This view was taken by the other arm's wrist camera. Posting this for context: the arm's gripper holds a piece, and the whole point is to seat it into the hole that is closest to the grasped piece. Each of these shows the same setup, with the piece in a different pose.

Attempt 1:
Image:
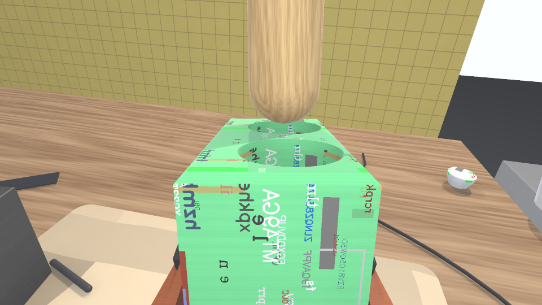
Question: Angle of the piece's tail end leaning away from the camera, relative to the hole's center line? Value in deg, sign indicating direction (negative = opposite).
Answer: 0

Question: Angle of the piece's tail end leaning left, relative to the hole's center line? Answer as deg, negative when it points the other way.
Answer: 0

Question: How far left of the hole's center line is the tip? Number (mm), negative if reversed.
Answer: +0.4
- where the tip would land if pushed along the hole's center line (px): [283, 126]
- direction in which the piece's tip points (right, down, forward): [0.00, 0.96, 0.27]

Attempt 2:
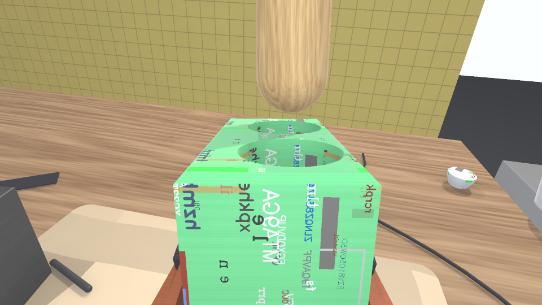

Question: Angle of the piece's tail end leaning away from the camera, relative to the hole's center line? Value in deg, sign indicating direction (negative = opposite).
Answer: 0

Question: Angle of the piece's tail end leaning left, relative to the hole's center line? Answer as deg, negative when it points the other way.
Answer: 0

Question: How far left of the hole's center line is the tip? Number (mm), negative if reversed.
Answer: -2.8
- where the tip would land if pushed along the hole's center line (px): [290, 126]
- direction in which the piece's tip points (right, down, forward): [-0.01, 0.96, 0.27]

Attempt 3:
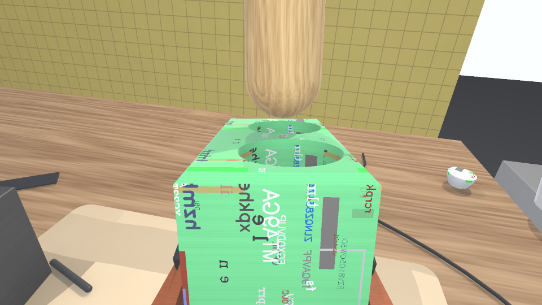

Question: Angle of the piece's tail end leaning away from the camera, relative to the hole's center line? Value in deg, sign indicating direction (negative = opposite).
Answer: 0

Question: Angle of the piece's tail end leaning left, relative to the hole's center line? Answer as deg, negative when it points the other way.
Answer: 0

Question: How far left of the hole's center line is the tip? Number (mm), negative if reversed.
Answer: +0.9
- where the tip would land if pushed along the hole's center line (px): [282, 129]
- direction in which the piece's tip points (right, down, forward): [-0.01, 0.97, 0.26]

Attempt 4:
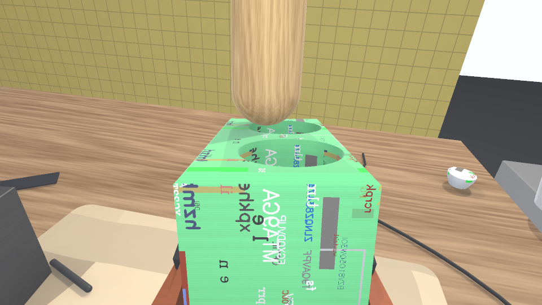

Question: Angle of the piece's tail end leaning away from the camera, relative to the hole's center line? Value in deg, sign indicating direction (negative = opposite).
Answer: -4

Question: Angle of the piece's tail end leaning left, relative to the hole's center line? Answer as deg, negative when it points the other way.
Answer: -2

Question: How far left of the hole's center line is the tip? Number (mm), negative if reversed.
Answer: +9.1
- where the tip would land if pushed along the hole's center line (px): [265, 124]
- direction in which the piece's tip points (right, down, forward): [-0.04, 0.94, 0.33]

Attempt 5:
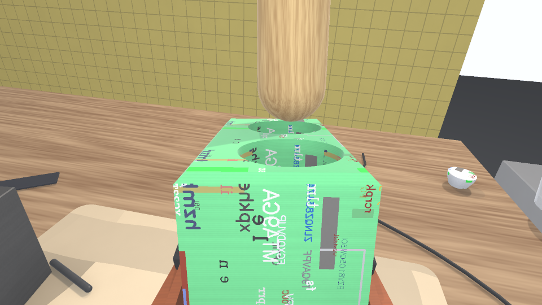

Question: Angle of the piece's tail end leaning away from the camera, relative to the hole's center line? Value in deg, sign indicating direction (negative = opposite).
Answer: 0

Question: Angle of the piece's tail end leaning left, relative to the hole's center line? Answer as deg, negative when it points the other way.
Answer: 0

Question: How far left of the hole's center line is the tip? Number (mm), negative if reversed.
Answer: -2.8
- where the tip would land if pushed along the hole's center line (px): [290, 124]
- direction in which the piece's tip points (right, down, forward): [-0.01, 0.96, 0.27]

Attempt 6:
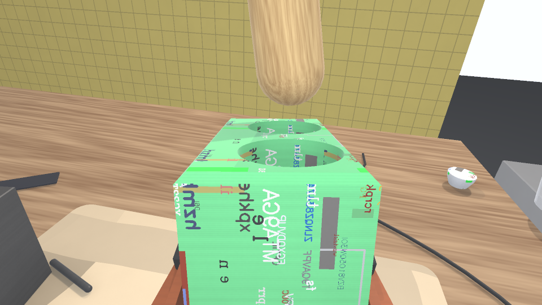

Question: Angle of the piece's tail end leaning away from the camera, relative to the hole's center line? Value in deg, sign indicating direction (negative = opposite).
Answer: +4

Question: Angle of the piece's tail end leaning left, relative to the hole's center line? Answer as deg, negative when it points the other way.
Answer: +7

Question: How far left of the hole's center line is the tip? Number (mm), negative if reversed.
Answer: -4.0
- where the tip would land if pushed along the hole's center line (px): [293, 124]
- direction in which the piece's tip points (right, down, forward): [0.12, 0.97, 0.19]

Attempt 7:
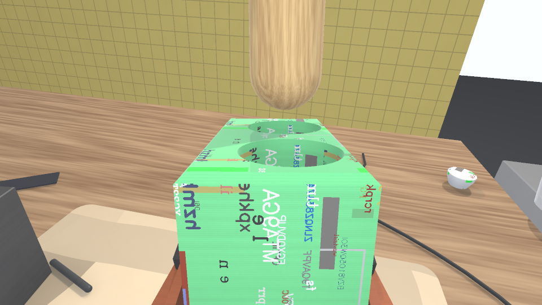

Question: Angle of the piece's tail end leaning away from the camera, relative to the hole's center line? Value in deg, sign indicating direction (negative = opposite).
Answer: 0

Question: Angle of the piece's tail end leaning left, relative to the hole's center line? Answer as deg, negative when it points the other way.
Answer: 0

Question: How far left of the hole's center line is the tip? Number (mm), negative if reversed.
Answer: 0.0
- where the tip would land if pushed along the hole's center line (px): [284, 126]
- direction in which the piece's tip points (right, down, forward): [-0.01, 0.96, 0.27]

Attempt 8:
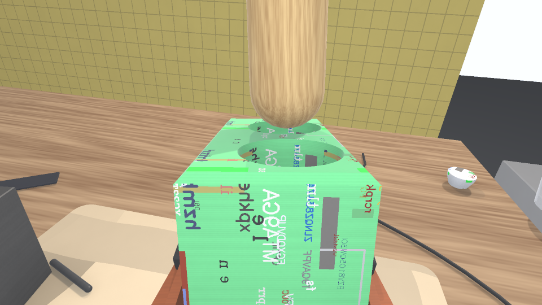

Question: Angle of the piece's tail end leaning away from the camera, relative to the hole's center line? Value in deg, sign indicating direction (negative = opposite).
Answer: -2

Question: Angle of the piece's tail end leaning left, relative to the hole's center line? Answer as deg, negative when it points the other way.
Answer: +1

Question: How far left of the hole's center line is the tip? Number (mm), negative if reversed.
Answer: -1.1
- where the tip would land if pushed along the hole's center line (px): [286, 129]
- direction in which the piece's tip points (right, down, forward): [0.02, 0.95, 0.30]
